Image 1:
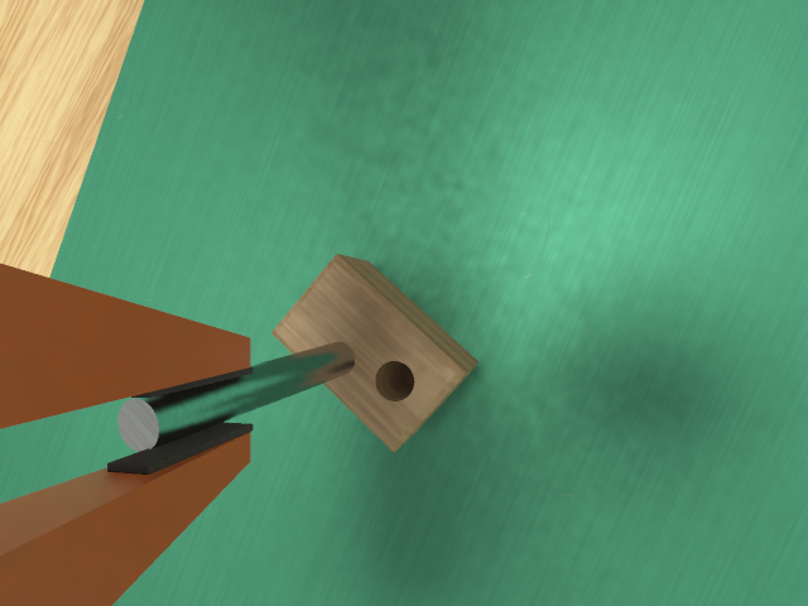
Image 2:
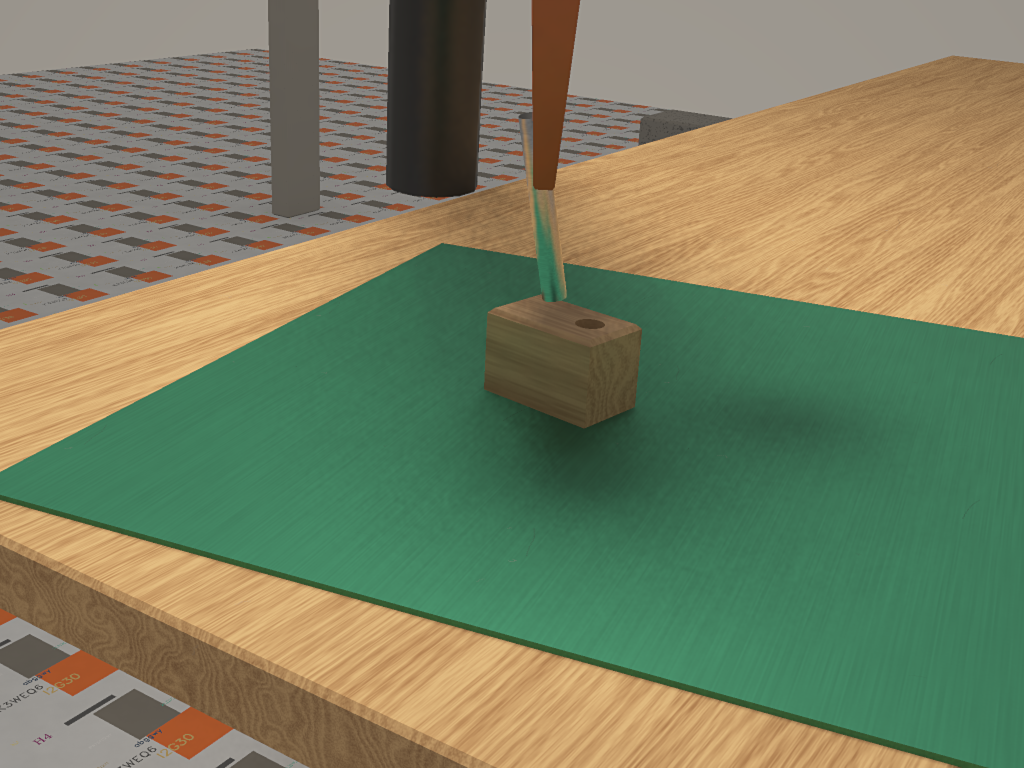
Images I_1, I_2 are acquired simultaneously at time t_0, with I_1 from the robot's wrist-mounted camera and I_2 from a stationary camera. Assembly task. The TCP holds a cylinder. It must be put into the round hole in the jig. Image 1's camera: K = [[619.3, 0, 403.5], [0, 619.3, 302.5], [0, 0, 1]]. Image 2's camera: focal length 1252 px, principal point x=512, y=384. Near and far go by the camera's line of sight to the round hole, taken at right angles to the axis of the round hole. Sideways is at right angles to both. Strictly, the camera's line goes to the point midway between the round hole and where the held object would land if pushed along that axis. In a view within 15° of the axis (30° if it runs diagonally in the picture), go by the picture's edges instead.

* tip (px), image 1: x=339, y=358
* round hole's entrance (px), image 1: x=394, y=381
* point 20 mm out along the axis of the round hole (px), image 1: x=375, y=390
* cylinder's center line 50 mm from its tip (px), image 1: x=221, y=397
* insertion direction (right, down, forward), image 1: [0.23, 0.00, 0.97]
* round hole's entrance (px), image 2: x=589, y=323
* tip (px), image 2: x=554, y=297
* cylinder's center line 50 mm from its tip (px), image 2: x=538, y=173
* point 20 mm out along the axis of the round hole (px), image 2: x=593, y=274
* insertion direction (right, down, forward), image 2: [-0.05, 0.93, 0.37]
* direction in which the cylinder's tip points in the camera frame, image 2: [0.13, 0.89, 0.44]
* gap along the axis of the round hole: 8 mm
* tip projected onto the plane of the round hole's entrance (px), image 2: x=553, y=316
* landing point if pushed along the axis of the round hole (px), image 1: x=348, y=356
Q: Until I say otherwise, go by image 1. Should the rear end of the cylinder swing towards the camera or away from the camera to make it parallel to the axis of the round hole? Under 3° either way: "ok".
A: towards
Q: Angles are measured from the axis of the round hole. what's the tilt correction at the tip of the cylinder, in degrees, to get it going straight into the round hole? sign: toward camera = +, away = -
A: -11.4°
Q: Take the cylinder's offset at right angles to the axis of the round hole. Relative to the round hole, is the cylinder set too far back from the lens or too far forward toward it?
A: Too far back from the lens, 11 mm.
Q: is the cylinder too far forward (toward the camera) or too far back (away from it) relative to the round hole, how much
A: too far back, 11 mm
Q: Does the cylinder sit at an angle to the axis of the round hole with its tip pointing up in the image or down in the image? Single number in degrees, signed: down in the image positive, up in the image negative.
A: -0.8
